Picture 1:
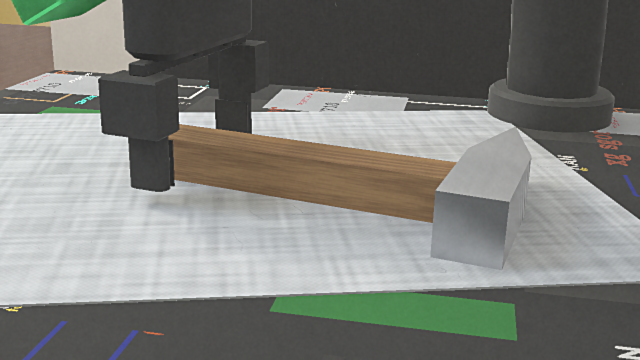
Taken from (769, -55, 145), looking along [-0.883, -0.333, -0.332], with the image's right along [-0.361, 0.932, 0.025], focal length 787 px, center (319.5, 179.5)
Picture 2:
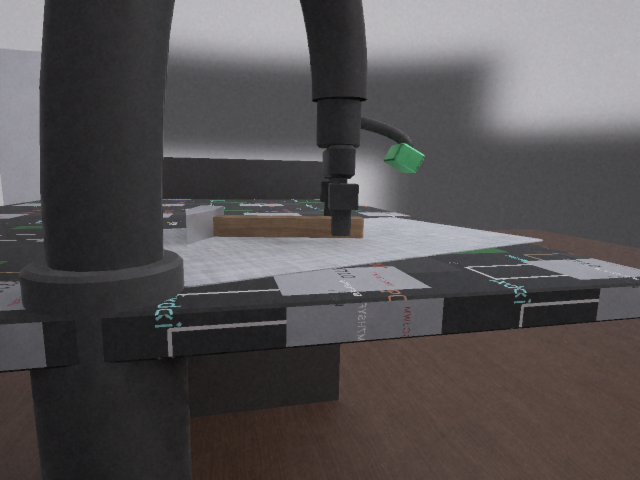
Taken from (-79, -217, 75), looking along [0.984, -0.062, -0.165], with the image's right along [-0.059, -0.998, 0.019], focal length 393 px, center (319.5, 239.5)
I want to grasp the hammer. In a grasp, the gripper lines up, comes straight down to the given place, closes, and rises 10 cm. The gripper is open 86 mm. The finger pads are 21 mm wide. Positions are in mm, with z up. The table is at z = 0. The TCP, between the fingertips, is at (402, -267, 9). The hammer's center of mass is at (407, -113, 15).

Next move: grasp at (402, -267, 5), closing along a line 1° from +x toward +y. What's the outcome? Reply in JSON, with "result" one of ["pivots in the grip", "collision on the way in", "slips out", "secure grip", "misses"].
{"result": "pivots in the grip"}
